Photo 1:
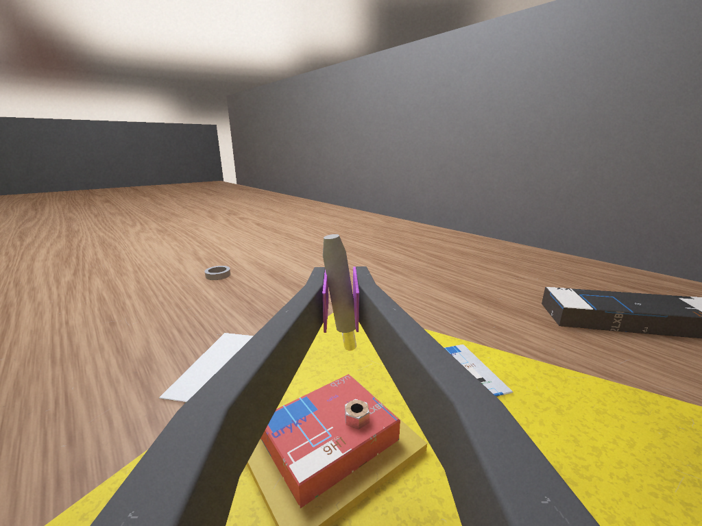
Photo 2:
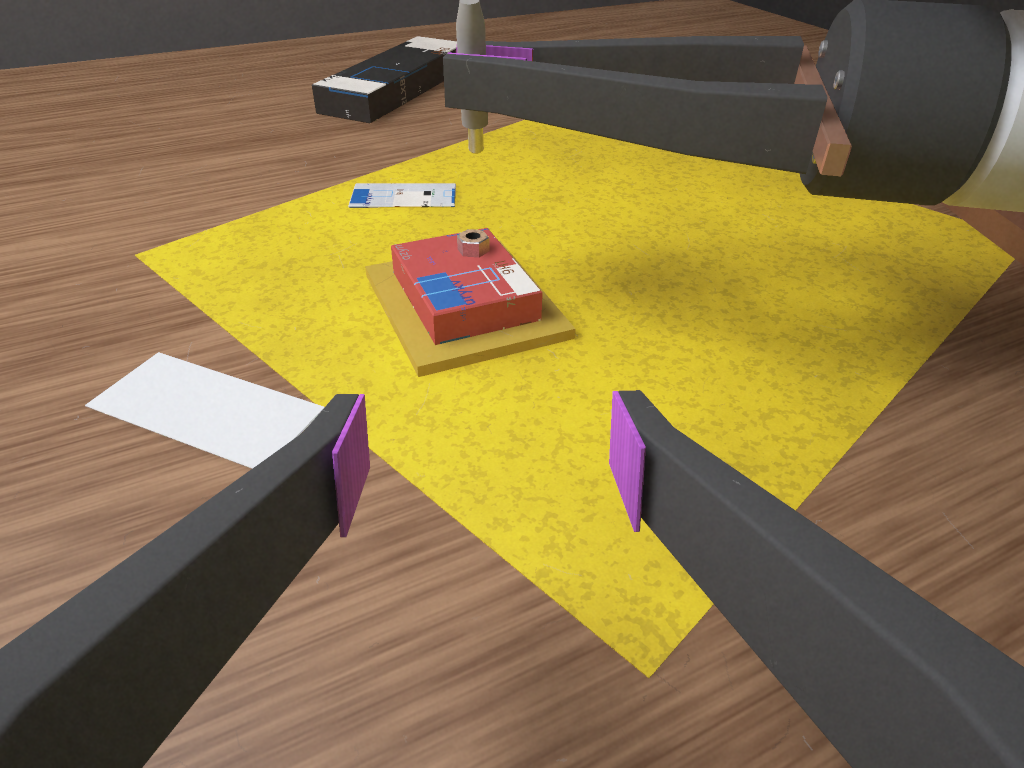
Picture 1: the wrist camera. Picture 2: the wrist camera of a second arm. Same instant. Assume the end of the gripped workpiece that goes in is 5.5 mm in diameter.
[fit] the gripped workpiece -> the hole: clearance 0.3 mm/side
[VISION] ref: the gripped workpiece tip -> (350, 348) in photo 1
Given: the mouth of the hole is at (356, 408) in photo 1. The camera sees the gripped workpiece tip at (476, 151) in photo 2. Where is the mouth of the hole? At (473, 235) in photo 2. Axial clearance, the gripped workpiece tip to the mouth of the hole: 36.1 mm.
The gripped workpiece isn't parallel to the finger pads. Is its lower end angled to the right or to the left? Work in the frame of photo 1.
right
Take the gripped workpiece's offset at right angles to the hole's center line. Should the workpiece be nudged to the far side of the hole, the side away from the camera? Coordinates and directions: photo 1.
Yes
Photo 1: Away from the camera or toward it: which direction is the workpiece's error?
Toward the camera.
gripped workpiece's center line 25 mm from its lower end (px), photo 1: (342, 297)
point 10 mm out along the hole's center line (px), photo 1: (357, 391)
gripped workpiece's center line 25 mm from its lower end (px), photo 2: (473, 83)
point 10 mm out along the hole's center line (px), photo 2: (472, 212)
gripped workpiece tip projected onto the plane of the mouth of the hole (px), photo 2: (478, 240)
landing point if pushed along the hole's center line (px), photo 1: (350, 412)
